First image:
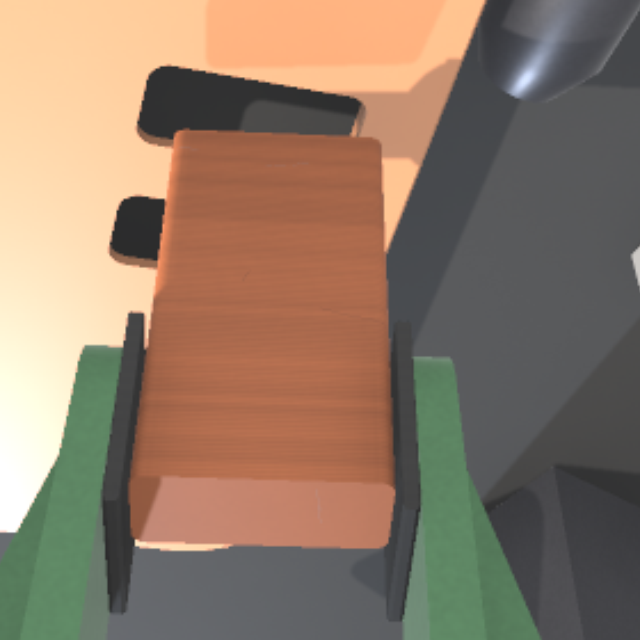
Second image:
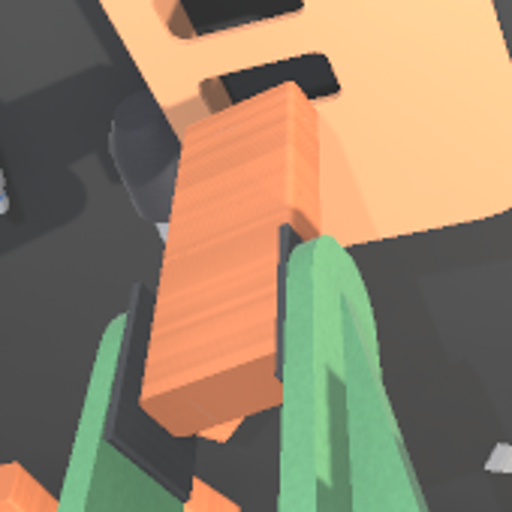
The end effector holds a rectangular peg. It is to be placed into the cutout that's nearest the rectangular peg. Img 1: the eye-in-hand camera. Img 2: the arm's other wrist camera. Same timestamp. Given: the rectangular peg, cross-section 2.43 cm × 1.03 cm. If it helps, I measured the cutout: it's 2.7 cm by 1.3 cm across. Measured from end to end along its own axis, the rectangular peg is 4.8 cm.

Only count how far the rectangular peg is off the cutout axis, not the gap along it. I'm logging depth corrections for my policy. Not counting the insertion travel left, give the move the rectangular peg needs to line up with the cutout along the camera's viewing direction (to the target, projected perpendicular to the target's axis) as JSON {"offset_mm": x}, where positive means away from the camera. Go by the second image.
{"offset_mm": -1}
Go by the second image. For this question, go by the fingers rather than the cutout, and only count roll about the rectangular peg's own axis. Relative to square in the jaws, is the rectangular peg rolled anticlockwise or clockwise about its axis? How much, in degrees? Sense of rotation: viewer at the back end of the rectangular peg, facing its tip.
0°
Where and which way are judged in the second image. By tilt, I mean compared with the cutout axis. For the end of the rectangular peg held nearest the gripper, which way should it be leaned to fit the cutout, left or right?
left
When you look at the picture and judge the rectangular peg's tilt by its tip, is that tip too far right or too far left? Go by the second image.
The tip is too far left.
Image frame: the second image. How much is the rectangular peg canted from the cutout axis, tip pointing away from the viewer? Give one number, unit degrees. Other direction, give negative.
+1
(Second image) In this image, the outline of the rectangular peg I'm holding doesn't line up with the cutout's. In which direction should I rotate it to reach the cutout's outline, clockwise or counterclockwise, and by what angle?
Clockwise, 11°.
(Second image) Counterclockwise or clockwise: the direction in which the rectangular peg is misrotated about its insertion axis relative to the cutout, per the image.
counterclockwise
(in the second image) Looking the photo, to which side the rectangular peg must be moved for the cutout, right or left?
Right
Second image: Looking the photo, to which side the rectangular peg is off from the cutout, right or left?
Left
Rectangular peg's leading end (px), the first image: [277, 166]
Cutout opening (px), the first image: [251, 121]
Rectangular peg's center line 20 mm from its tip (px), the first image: [271, 291]
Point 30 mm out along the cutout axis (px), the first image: [247, 308]
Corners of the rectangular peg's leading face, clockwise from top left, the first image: [173, 129], [382, 137], [375, 201], [174, 193]
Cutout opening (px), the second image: [269, 89]
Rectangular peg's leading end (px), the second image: [250, 122]
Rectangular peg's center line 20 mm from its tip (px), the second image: [244, 215]
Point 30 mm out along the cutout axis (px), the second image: [257, 227]
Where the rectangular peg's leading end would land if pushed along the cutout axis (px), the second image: [254, 93]
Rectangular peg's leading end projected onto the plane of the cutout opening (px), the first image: [277, 125]
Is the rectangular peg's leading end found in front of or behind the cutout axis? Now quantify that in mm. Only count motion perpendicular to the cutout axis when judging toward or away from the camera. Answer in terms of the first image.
1 mm behind
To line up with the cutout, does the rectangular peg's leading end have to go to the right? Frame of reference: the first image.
No
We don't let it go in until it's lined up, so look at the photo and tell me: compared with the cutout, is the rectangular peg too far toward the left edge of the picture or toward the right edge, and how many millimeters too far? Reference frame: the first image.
Toward the right edge, 3 mm
